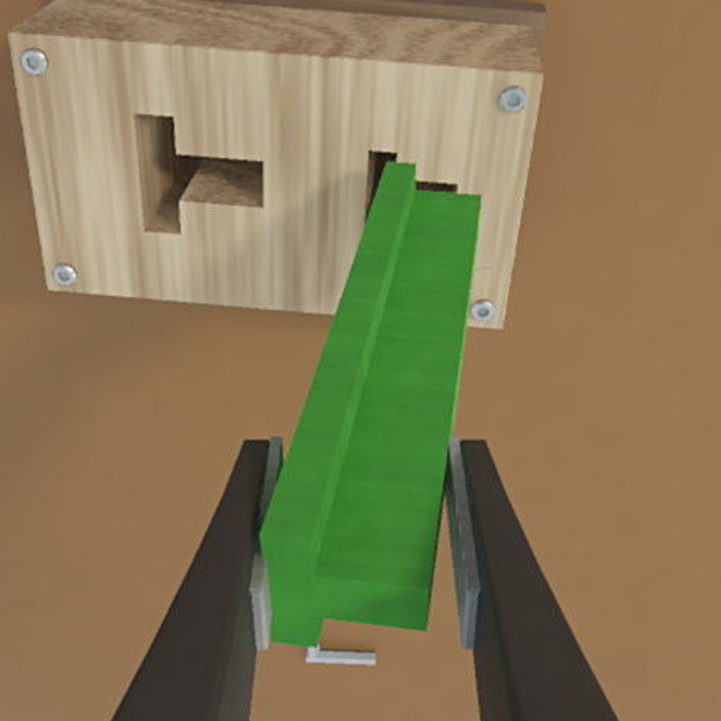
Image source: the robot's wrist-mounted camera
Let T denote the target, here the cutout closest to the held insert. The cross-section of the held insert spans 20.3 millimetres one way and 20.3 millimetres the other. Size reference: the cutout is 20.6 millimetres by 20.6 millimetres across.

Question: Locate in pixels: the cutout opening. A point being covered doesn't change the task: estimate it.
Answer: [411, 197]

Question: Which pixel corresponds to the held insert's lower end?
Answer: [433, 208]

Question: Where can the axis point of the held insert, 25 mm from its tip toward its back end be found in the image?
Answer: [420, 266]

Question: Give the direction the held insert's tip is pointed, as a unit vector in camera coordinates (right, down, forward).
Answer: [0.16, -0.58, 0.80]

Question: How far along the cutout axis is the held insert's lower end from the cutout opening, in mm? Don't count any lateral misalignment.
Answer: 11.1 mm

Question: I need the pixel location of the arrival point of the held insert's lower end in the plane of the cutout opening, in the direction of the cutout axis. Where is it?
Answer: [434, 187]

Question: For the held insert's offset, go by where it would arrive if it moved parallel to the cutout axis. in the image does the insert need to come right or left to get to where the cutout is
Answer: left

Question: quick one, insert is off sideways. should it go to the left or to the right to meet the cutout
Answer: to the left

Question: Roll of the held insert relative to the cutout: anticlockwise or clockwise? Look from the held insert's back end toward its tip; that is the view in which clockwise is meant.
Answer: anticlockwise

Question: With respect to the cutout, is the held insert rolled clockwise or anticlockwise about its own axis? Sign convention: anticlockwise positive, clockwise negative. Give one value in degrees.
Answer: 3

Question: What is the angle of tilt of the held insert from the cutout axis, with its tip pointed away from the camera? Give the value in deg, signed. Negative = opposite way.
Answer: -2

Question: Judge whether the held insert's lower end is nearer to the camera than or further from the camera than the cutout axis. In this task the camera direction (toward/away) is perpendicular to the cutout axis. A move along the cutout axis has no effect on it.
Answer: nearer

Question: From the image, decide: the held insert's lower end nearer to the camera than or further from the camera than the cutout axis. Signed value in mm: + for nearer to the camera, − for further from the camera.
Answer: 2.6
